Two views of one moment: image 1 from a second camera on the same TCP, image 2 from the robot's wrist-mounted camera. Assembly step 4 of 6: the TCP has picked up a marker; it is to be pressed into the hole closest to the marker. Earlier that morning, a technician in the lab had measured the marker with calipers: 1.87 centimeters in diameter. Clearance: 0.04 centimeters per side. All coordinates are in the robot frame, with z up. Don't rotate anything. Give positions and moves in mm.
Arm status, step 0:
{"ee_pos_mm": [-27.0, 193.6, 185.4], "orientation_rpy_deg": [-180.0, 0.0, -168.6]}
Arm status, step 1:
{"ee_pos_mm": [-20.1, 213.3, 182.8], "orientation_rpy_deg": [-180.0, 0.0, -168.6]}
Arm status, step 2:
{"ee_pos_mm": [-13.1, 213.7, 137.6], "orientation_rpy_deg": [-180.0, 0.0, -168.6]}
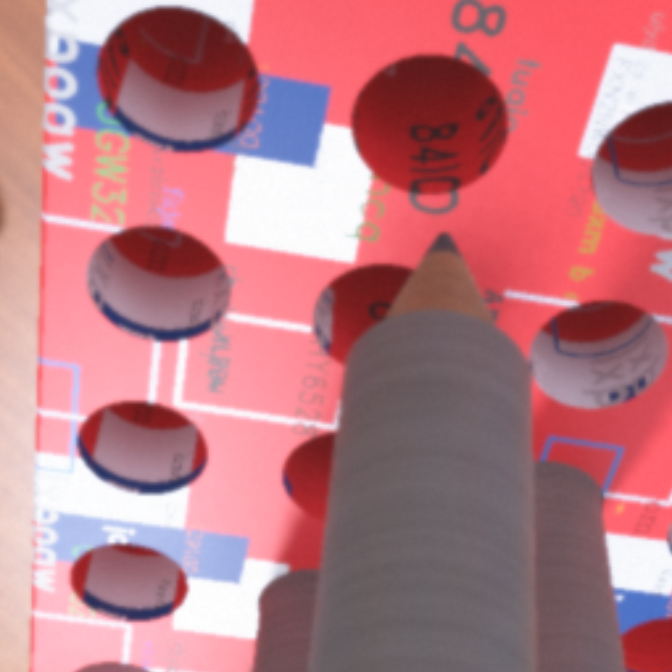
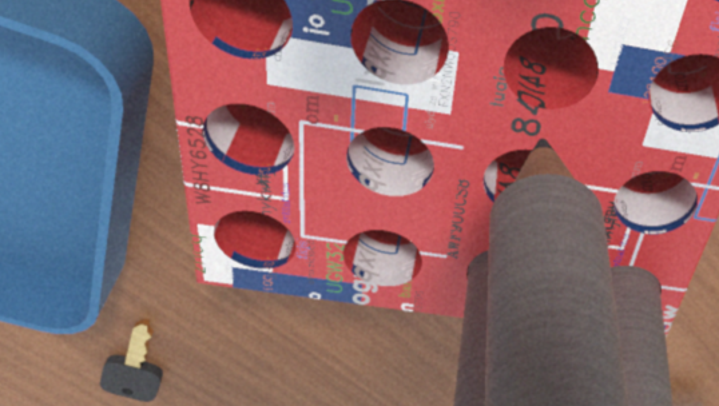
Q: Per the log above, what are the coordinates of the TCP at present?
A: [-13.1, 213.7, 137.6]

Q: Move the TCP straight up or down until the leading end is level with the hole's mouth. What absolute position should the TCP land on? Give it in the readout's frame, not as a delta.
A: [-13.1, 213.7, 113.3]

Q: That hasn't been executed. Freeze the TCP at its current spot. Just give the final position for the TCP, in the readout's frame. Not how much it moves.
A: [-13.1, 213.7, 137.6]
